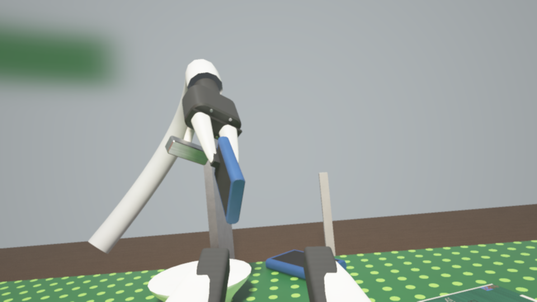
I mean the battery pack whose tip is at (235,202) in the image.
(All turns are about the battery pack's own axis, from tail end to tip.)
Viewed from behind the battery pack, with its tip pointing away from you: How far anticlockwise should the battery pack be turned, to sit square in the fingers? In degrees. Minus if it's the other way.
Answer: 25
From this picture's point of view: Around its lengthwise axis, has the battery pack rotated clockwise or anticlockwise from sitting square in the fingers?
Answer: anticlockwise
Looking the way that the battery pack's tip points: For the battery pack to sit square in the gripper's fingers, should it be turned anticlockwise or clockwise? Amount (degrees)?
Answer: 25° anticlockwise
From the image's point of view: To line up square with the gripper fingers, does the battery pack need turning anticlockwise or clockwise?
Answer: clockwise
